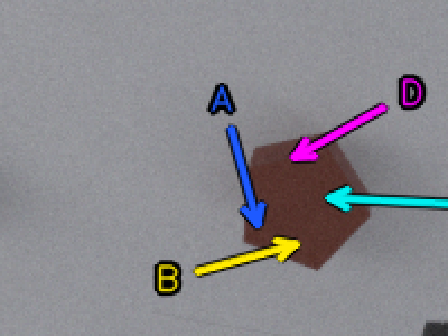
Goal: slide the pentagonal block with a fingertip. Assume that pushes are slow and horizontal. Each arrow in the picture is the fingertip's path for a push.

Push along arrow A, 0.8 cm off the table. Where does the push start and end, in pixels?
From (231, 129) to (257, 224)

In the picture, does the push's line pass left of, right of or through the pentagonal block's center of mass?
Left of it

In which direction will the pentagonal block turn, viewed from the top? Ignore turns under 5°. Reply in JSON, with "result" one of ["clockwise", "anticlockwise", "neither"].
{"result": "anticlockwise"}
